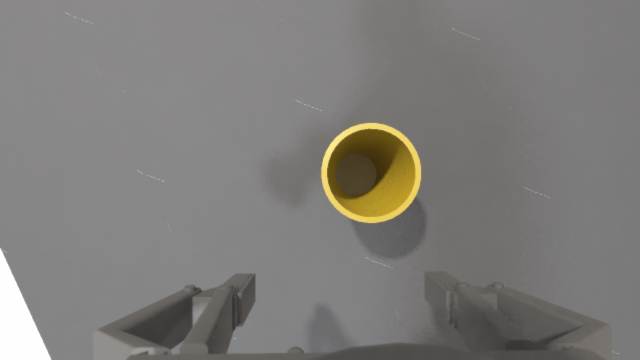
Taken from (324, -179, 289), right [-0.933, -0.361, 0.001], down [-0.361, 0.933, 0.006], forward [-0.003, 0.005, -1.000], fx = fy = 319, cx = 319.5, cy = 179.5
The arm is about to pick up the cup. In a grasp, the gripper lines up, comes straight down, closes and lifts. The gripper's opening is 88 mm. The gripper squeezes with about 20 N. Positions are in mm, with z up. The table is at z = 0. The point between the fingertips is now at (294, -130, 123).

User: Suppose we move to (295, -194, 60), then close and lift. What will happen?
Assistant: It's held firmly, and lifts cleanly.
